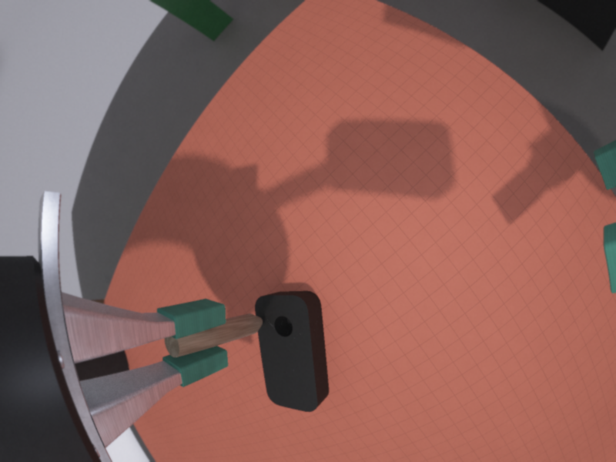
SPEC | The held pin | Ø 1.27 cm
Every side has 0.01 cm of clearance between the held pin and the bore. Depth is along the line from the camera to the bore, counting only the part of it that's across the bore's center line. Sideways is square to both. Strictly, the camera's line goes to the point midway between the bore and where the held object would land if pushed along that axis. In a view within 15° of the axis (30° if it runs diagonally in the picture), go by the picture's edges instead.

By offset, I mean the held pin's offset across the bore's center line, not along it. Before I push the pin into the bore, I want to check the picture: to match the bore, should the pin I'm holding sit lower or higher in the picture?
lower

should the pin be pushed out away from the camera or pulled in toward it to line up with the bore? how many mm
pulled in toward the camera, 14.9 mm

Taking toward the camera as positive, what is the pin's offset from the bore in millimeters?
-14.9 mm

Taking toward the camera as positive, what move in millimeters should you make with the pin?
14.9 mm

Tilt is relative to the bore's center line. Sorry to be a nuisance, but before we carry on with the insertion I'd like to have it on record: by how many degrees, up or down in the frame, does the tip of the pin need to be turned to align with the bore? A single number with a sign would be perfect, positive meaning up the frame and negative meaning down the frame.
+2°

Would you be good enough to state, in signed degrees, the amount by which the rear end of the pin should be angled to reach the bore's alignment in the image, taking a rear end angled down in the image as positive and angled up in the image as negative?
+2°
